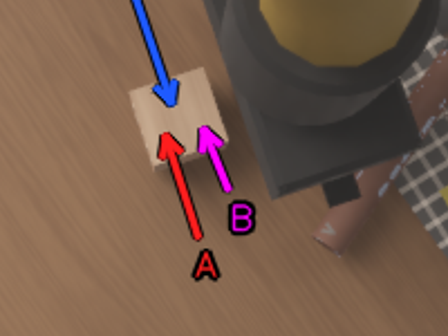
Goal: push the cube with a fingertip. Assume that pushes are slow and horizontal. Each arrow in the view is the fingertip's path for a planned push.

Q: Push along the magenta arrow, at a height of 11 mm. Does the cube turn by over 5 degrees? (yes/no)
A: yes

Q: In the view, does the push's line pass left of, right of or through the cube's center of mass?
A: Right of it

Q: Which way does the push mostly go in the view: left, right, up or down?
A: up
